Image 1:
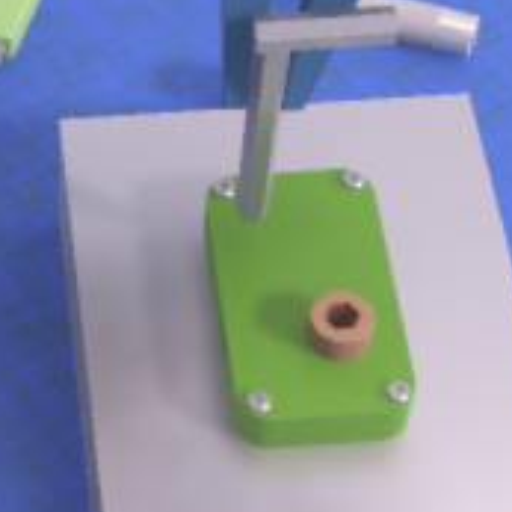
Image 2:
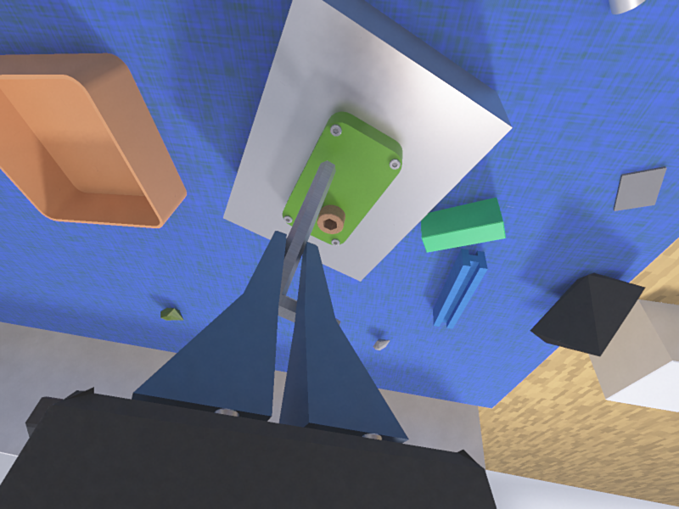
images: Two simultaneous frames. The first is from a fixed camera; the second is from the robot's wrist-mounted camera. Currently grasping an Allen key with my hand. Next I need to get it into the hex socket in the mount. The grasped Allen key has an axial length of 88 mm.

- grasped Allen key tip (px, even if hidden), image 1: [251, 209]
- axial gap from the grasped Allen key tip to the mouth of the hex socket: 0.8 mm
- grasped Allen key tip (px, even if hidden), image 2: [328, 166]
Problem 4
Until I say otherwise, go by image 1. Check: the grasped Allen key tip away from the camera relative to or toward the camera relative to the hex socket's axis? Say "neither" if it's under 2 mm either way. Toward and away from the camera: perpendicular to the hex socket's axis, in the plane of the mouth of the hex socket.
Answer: away
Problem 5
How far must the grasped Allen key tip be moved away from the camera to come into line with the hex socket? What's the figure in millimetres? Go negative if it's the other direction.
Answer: -32.0
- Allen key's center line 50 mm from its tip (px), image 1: [264, 109]
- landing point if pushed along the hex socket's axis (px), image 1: [251, 211]
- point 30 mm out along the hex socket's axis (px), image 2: [320, 258]
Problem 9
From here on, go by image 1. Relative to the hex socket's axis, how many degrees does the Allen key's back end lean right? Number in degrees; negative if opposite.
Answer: 1
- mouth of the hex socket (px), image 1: [341, 315]
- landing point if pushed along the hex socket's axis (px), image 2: [328, 166]
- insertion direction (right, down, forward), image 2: [0.16, -0.72, 0.68]
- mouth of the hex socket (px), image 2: [330, 224]
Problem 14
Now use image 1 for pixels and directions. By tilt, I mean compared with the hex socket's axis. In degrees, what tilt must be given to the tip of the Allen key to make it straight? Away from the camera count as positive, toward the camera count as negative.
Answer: -10°
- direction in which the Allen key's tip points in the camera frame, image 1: [0.02, 0.45, 0.89]
